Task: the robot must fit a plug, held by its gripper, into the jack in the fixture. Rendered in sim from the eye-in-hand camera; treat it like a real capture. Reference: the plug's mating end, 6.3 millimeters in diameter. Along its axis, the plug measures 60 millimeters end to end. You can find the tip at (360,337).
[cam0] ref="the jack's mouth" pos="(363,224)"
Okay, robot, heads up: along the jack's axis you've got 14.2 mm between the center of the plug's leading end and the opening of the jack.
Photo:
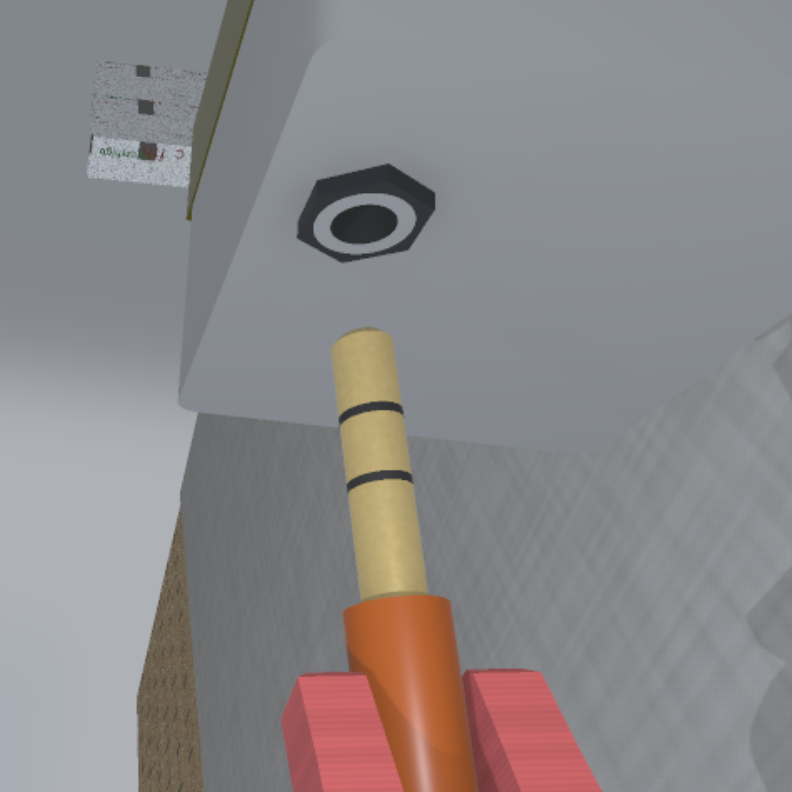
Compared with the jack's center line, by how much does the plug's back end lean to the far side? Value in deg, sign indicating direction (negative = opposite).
3
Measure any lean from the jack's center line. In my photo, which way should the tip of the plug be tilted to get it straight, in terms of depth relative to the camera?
Away from the camera
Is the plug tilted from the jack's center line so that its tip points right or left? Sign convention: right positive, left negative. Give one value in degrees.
-7
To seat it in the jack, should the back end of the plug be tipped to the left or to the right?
left
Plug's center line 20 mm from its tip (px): (383,513)
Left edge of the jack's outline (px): (330,227)
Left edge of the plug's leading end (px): (338,341)
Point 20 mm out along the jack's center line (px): (360,386)
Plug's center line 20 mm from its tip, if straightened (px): (356,511)
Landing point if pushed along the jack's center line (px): (362,224)
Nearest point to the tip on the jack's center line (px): (361,338)
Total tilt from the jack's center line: 8°
